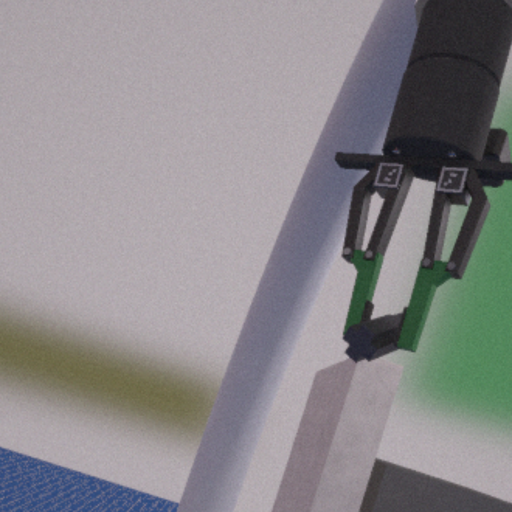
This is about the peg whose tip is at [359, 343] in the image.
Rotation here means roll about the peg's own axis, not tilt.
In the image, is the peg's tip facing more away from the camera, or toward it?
toward
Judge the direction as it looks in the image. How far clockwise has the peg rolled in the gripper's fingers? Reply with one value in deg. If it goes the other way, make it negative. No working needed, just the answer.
28
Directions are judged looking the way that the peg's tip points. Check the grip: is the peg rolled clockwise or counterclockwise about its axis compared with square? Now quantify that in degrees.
counterclockwise, 28°
